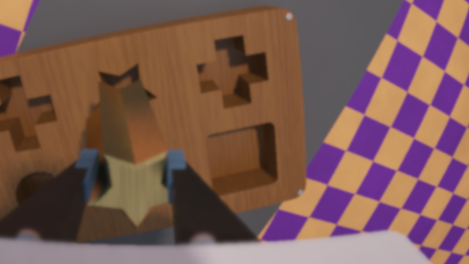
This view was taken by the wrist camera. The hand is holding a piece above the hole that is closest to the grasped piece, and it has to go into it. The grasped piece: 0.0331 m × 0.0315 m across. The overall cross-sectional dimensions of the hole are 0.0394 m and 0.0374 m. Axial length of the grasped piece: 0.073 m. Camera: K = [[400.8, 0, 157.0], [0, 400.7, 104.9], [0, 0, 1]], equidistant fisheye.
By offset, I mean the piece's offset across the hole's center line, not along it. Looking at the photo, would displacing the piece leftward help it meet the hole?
No
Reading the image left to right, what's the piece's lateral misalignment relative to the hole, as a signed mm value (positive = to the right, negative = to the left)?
-1.8 mm
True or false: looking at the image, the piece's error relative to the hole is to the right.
False
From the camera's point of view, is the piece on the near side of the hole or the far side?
The near side.
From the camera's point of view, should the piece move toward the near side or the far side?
Toward the far side.
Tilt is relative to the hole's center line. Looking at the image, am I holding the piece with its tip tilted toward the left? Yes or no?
Yes
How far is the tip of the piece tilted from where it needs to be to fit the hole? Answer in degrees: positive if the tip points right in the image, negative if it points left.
-5.3°
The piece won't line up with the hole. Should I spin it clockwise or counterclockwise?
Spin it 10.9° counterclockwise.
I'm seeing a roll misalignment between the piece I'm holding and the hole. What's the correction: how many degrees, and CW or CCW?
10.9° CCW
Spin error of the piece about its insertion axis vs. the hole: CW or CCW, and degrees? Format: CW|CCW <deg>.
CW 10.9
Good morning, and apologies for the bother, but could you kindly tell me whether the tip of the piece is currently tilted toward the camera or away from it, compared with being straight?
Toward
